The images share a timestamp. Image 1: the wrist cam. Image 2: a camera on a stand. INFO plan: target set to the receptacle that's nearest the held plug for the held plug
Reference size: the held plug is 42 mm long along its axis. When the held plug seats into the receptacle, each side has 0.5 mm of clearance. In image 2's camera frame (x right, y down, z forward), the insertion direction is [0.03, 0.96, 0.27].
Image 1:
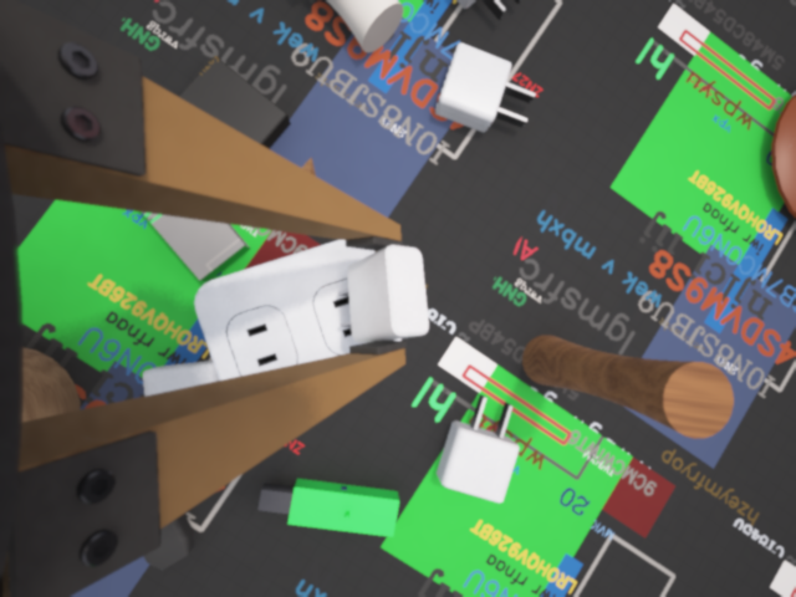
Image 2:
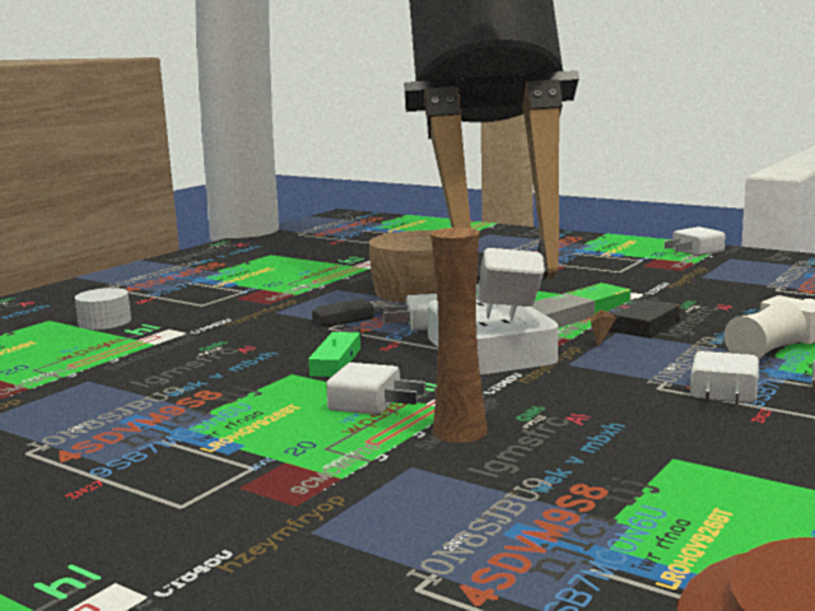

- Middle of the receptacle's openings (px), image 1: (347, 316)
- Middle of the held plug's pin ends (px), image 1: (345, 309)
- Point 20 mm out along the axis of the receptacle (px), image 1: (346, 317)
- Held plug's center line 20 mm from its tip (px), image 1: (372, 301)
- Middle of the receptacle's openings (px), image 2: (494, 322)
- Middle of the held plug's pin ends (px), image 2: (499, 315)
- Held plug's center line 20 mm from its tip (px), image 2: (506, 289)
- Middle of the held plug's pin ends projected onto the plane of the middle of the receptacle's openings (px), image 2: (499, 322)
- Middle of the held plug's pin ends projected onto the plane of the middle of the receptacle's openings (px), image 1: (345, 309)

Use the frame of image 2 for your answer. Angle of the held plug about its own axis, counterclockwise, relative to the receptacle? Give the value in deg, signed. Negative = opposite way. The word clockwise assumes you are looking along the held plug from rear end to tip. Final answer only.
-16

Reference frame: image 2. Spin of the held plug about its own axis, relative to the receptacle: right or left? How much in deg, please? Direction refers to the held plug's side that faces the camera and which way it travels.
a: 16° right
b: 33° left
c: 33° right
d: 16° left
d

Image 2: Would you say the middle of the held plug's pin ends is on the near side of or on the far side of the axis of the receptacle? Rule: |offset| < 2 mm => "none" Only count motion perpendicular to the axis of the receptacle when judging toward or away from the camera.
none

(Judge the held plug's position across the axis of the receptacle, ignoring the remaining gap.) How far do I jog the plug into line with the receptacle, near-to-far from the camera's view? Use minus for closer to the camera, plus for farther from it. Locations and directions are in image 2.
-1.1 mm

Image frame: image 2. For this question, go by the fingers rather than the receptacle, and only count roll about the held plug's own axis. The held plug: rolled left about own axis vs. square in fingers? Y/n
Yes

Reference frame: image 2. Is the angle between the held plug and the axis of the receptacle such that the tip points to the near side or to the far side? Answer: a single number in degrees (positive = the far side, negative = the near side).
31

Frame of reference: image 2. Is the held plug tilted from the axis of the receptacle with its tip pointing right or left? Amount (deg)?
11° left

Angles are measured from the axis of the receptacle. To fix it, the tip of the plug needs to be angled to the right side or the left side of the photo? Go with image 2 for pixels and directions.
It needs to be angled to the right side.

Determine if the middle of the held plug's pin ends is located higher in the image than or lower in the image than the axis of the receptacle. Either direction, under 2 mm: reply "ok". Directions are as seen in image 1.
Higher

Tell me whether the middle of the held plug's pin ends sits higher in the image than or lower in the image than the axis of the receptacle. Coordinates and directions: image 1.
Higher
